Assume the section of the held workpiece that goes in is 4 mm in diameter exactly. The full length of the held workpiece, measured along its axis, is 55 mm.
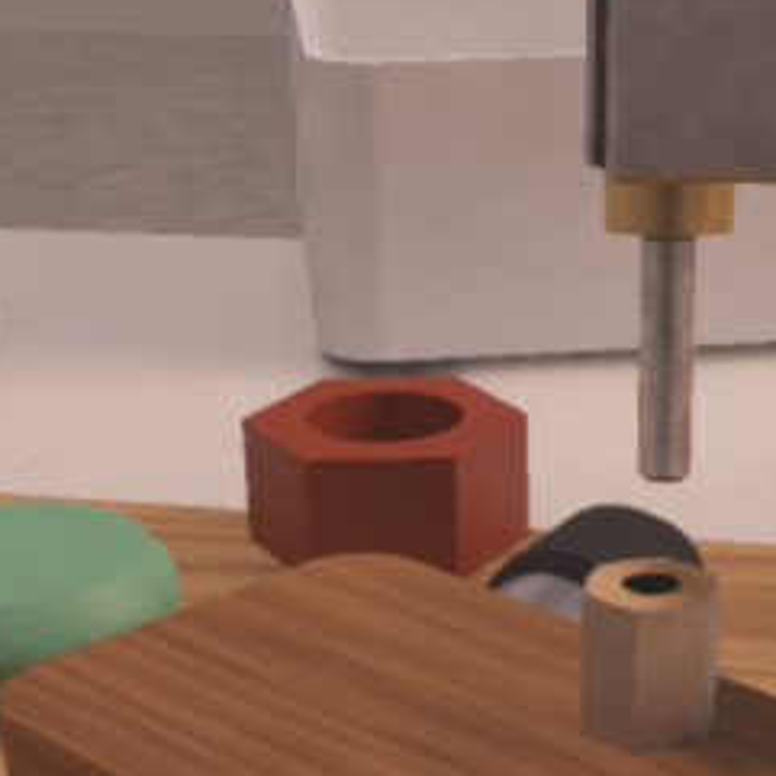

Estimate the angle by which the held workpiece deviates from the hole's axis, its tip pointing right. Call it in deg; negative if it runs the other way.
0
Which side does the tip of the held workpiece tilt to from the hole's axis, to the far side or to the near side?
Near side
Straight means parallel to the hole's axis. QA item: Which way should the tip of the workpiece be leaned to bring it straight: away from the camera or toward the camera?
The tip should be leaned 10° away from the camera.
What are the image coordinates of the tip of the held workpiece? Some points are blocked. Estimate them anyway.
[663, 480]
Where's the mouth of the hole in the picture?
[651, 584]
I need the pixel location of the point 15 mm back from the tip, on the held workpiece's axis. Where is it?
[667, 274]
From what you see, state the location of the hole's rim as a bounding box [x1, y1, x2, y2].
[620, 572, 681, 596]
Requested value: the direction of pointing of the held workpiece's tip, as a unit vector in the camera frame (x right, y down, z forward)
[0.00, 0.97, 0.26]
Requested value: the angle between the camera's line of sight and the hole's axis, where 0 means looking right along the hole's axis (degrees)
67
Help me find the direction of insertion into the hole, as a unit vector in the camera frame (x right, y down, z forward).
[0.02, 0.91, 0.42]
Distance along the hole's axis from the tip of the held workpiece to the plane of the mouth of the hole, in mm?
8.1 mm
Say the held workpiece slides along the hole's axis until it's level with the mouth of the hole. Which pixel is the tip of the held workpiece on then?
[661, 582]
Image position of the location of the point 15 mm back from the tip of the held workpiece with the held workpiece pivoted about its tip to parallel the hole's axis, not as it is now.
[667, 280]
